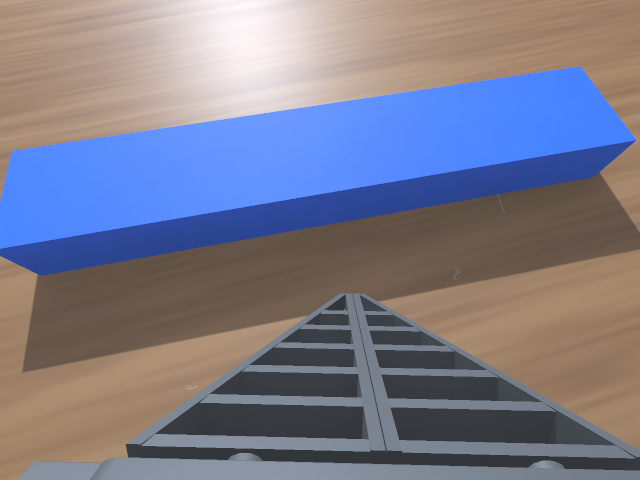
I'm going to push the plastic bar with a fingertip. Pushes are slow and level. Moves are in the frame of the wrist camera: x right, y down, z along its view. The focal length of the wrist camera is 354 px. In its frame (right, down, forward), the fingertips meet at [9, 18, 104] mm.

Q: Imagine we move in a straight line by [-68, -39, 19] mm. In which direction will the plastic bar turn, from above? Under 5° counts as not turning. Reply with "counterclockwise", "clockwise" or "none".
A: clockwise
